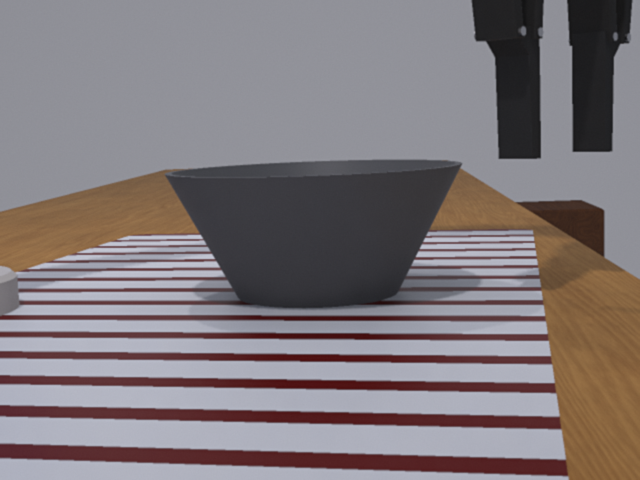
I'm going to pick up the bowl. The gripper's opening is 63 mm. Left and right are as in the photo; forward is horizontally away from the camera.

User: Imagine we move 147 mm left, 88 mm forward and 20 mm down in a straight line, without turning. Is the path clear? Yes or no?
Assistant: No
